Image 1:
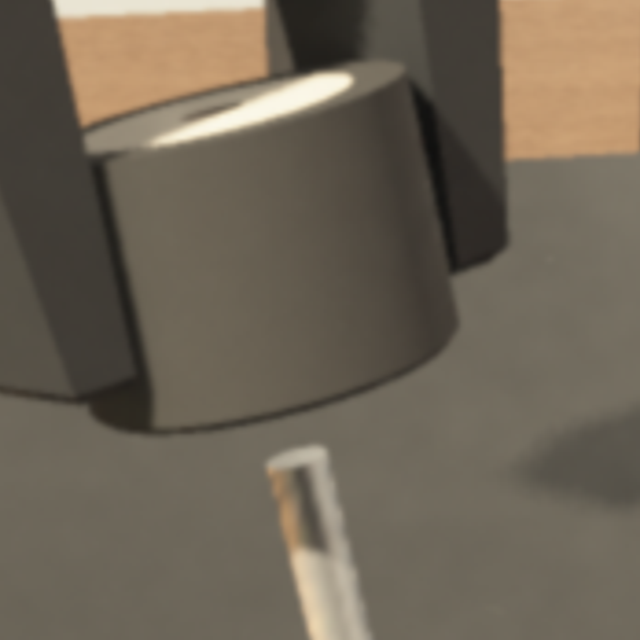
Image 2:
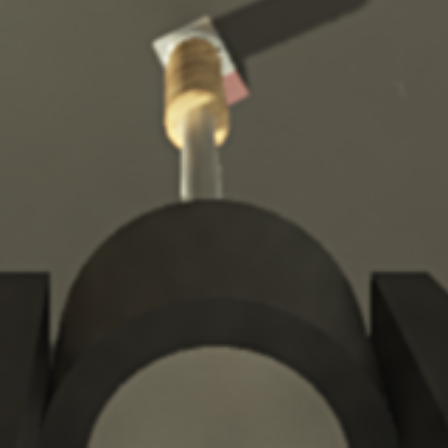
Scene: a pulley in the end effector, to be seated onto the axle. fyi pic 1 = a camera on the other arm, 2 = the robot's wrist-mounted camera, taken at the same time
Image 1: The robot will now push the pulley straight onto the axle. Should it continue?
Yes. It's lined up and straight, so guide it straight on.
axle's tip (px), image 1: (296, 457)
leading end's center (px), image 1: (276, 372)
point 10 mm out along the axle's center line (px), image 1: (267, 340)
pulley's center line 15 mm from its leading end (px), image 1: (230, 190)
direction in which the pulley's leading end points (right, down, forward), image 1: [0.21, 0.89, 0.40]
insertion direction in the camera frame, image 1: [0.21, 0.89, 0.40]
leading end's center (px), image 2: (211, 348)
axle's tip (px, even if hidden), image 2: (209, 311)
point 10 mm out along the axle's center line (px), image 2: (212, 361)
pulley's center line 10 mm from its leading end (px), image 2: (214, 405)
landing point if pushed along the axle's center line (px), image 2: (209, 312)
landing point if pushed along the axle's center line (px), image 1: (297, 457)
